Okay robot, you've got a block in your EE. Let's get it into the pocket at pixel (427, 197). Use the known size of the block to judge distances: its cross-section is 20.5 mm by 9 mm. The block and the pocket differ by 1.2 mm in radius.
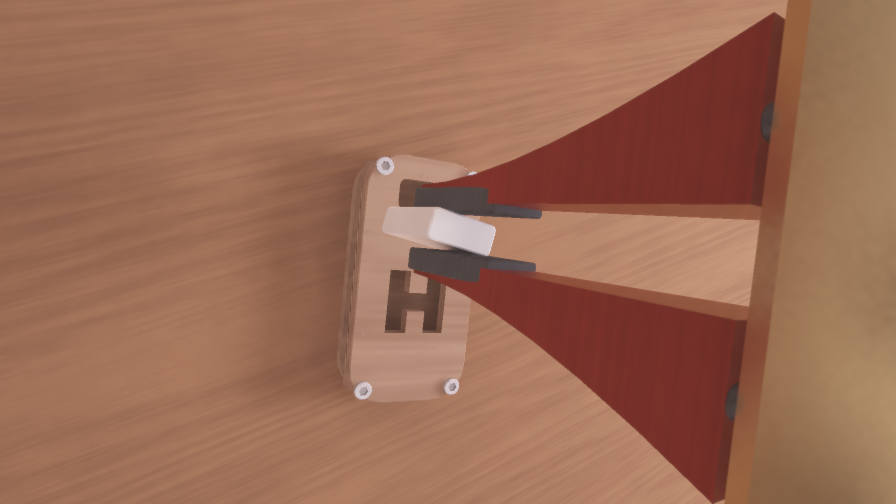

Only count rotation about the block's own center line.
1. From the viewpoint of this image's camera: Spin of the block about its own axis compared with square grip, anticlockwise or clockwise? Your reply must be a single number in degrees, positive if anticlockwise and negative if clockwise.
-11

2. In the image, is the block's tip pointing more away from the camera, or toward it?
Away

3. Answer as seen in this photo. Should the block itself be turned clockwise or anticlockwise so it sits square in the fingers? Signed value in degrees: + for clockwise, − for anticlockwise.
-11
